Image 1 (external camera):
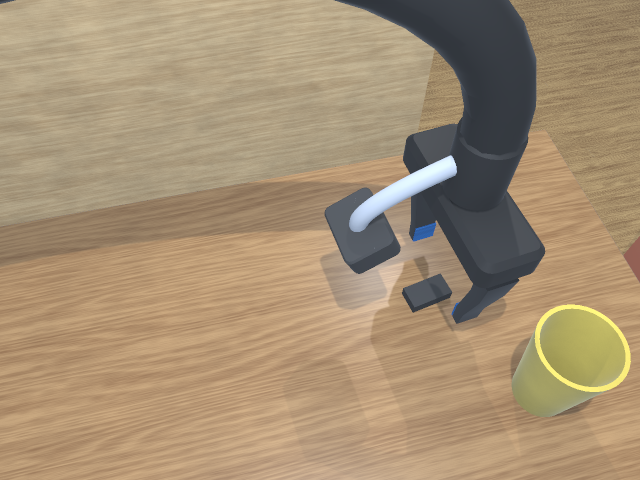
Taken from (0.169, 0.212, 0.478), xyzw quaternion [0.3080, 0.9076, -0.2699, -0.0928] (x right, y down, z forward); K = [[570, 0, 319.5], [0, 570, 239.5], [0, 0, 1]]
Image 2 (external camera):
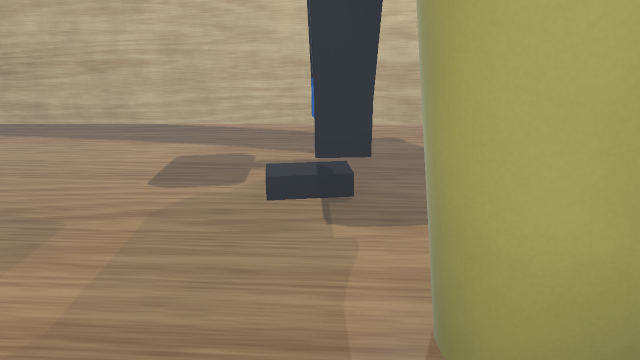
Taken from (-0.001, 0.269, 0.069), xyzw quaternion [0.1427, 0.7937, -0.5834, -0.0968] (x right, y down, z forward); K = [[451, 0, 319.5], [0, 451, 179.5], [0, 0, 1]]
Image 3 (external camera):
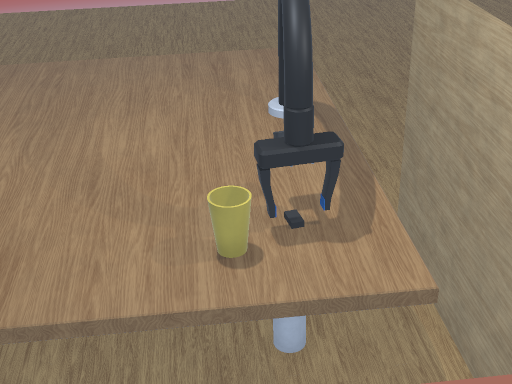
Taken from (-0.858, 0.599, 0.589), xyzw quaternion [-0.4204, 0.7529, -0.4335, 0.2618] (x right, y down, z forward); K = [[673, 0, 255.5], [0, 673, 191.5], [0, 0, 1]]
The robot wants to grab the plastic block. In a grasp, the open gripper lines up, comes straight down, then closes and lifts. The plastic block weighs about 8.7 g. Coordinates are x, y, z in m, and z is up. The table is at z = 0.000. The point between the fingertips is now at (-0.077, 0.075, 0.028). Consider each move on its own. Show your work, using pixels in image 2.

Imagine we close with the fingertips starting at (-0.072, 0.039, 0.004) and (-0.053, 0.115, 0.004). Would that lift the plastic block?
Open fingertips: (301, 161) and (313, 214)
Their height above the table: 0.004 m
Way in: clear.
The fingers overlap it by 0.007 m from their tips.
Width at the pads: 0.021 m
Once gripped, the pads press on it head-on.
Weight: about 8.7 g
Center of mass: (308, 179), 0.001 m horizontally from the middle of where it's gripped
The pads can hold that.
Answer: Yes

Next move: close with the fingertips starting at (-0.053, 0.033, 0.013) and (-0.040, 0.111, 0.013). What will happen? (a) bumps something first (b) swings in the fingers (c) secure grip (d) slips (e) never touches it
Open fingertips: (264, 146) and (278, 193)
Their height above the table: 0.013 m
Way in: clear.
Between the pads: nothing. They close 0.002 m short of it.
Answer: e

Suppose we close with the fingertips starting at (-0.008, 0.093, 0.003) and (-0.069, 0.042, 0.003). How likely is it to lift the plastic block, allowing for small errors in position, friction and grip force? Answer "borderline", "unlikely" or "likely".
Open fingertips: (190, 212) and (297, 165)
Their height above the table: 0.003 m
Way in: clear.
The fingers overlap it by 0.008 m from their tips.
They only catch its edge, so the first finger pushes it aside.
Answer: unlikely
